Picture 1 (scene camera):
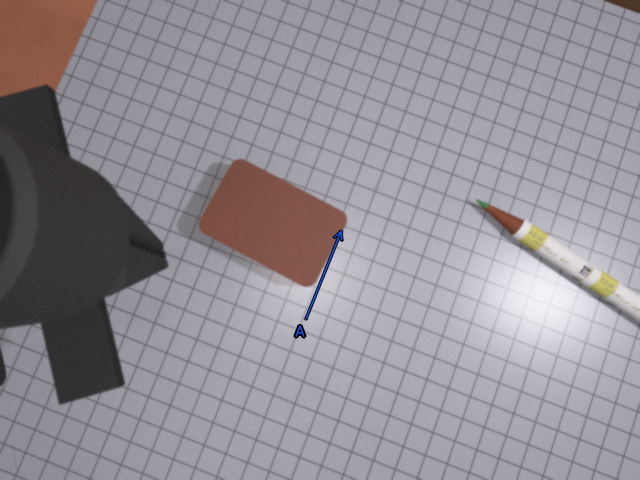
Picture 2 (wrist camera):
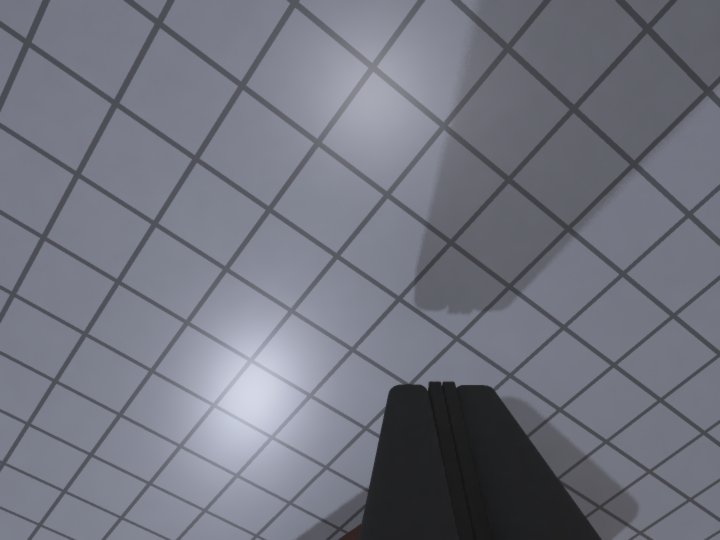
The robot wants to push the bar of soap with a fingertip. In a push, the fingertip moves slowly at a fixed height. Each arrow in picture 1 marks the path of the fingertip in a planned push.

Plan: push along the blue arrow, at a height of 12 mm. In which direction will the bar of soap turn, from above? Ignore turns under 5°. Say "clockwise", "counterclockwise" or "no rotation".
counterclockwise
